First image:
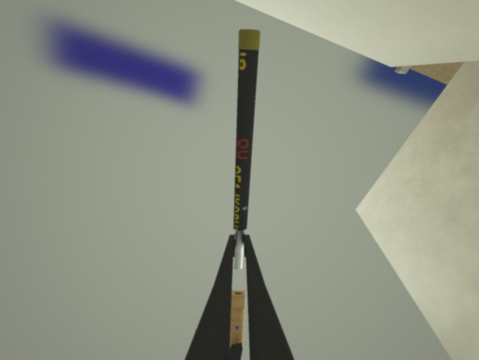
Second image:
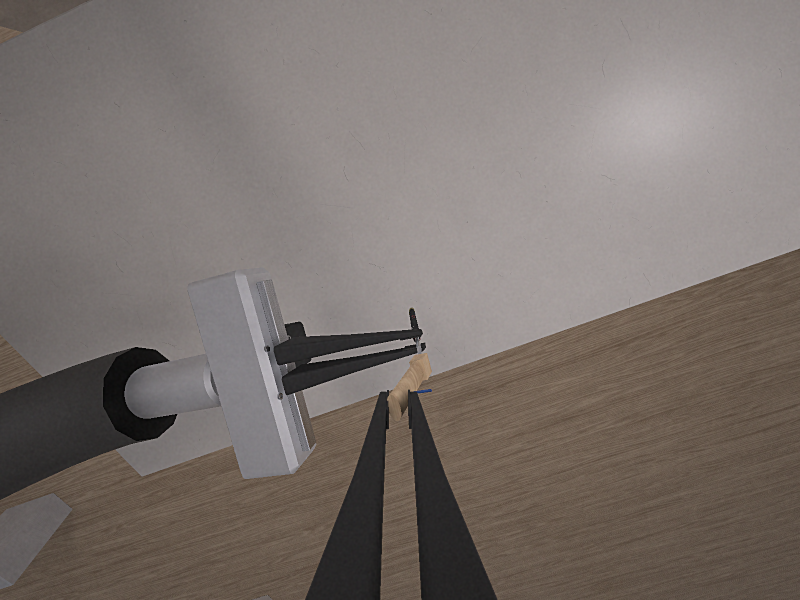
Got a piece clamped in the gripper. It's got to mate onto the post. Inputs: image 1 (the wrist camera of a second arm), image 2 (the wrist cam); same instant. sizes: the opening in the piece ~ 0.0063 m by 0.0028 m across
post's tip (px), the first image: (238, 268)
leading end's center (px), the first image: (238, 293)
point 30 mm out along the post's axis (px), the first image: (236, 294)
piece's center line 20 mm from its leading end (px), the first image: (237, 315)
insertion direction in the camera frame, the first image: [0.04, -0.88, -0.47]
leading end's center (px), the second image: (423, 363)
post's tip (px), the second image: (419, 350)
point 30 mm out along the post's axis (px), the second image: (422, 365)
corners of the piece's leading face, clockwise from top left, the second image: (414, 354), (427, 352), (432, 371), (419, 374)
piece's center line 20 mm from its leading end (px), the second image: (413, 378)
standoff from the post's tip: 29.1 mm
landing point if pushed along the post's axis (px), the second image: (420, 348)
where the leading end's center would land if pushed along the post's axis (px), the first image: (239, 267)
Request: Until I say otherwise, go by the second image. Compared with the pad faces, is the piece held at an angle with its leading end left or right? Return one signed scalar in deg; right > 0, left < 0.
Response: 17
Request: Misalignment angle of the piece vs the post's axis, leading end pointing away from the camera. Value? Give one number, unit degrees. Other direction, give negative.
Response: 0
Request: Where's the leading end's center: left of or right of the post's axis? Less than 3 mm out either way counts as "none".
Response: none
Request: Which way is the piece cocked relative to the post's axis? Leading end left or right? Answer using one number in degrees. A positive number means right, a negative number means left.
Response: 17
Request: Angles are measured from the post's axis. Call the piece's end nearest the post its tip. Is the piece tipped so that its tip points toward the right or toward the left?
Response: Its tip points toward the right.
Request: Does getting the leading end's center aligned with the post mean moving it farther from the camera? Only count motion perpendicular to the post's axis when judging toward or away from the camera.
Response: yes
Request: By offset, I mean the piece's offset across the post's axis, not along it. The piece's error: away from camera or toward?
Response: Toward the camera.
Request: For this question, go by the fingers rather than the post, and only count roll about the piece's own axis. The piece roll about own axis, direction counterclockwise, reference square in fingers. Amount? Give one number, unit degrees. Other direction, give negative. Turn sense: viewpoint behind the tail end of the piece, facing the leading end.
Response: 15
